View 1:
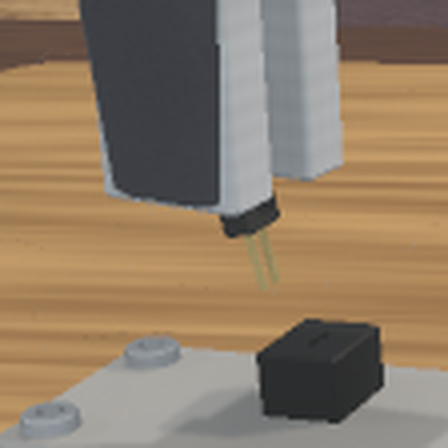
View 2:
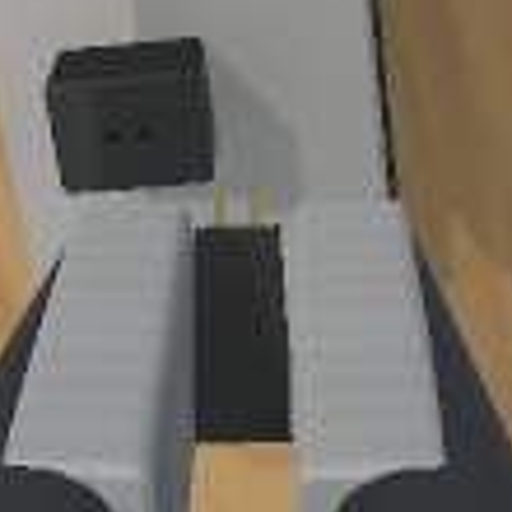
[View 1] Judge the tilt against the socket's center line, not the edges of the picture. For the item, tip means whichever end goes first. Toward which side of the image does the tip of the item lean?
Right
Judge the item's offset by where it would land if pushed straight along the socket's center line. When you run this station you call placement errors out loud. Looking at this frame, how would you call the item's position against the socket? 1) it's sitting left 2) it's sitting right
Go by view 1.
1
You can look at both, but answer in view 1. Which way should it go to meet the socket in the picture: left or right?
Right
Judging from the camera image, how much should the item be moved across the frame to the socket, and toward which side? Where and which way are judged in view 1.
4.8 mm toward the right
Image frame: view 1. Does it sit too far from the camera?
No.
